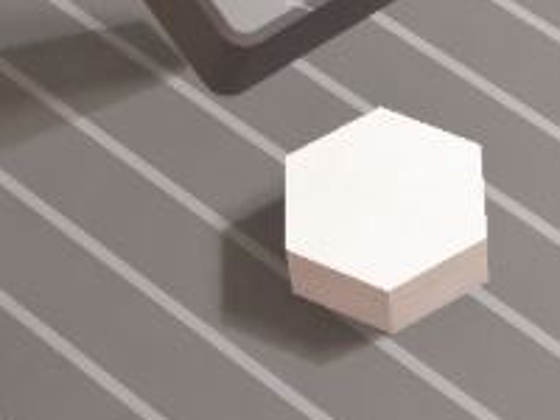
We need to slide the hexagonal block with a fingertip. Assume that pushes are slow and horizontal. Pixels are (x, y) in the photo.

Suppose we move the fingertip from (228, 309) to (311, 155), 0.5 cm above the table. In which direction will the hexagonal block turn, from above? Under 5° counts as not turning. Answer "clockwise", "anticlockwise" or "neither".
clockwise
